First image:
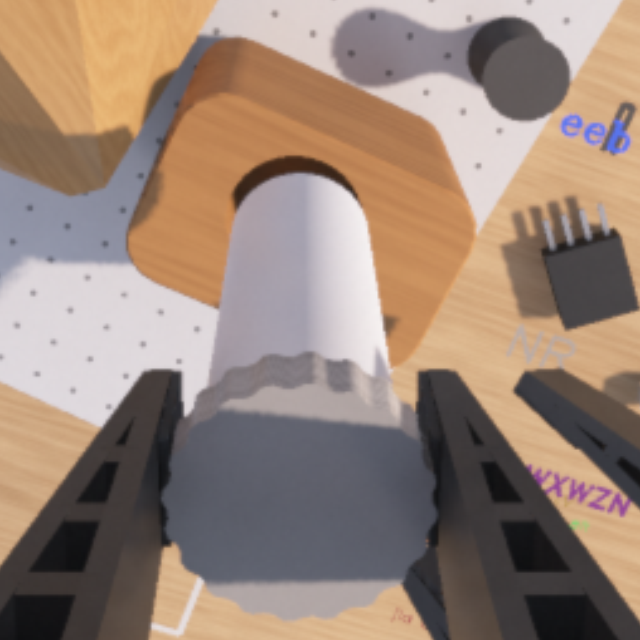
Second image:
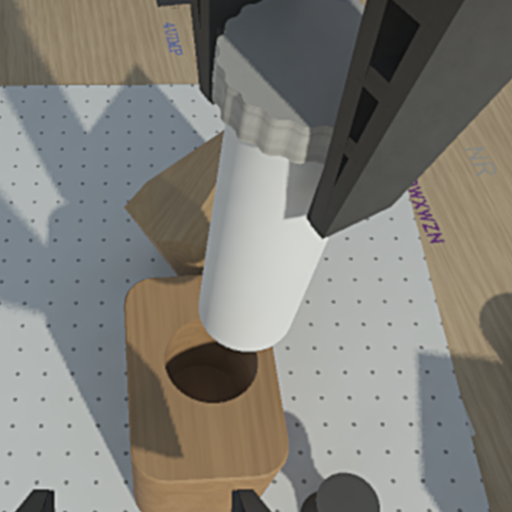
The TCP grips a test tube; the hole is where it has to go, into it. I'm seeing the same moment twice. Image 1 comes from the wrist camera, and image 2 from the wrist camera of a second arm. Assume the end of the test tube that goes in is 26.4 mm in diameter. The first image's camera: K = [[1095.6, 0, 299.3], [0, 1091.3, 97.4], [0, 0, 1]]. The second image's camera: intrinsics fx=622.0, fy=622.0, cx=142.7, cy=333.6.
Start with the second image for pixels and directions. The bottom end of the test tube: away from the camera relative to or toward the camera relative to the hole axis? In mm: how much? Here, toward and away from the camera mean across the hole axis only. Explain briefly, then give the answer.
The second image: tip at (244, 310), hole at (211, 359)
The first image: tip at (299, 236), hole at (294, 220)
Let g be the gap along the axis, d the offset away from the second image's camera, and s the offset to the right in the second image
s ≈ 6.3 mm
In the second image it looks 15.5 mm out along the axis: 0.44 g + 0.9 d - 0.03 s = 15.5
In the first image it looks 3.0 mm out along the axis: 0.37 g - 0.64 d - 0.68 s = 3.0
Solving: g = 27.0 mm, d = 4.2 mm
=> Away, 4.2 mm
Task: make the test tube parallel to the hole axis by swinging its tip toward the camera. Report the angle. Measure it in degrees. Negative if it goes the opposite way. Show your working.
Tip at (244, 310)
50 mm back along its center line: (278, 193)
If it were straight, that would be at (278, 193)
The difference has a component of 0.0 px toward the camera
At about 3.65 px/mm, that's 0.0 / 3.65 = 0.0 mm
Its rear end leans asin(0.0 / 50) = 0° that way
=> 0
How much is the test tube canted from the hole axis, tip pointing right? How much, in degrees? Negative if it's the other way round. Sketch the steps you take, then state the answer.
Tip at (244, 310)
50 mm back along its center line: (278, 193)
If it were straight, that would be at (278, 193)
The difference has a component of 0.0 px right
At about 4.78 px/mm, that's 0.0 / 4.78 = 0.0 mm
Its rear end leans asin(0.0 / 50) = 0° that way
=> 0
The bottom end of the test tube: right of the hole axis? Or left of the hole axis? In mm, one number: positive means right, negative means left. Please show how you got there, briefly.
Tip at (244, 310), hole at (211, 359)
Gap along the axis ≈ 27.1 mm
Pushed straight in, it lands at (233, 352)
Its miss has a component of 19.7 px right
Scale that way ≈ 3.14 px/mm
Offset = 19.7 / 3.14 = 6.3 mm
=> 6.3
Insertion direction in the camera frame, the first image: [0.00, -0.26, 0.96]
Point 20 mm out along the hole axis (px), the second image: (217, 330)
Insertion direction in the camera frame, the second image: [0.00, 0.46, 0.89]
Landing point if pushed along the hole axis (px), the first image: (299, 188)
